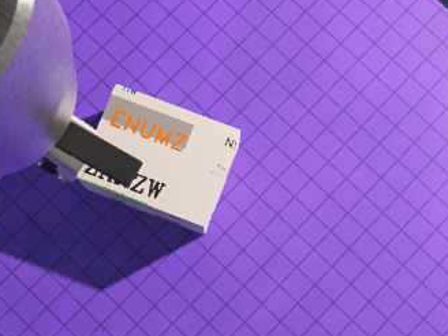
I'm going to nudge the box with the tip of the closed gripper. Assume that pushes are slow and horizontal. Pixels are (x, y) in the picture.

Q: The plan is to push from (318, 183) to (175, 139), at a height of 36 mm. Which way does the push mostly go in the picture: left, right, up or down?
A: left

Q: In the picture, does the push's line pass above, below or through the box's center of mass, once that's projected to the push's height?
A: Above it

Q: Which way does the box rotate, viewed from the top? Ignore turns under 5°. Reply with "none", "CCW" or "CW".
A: CCW
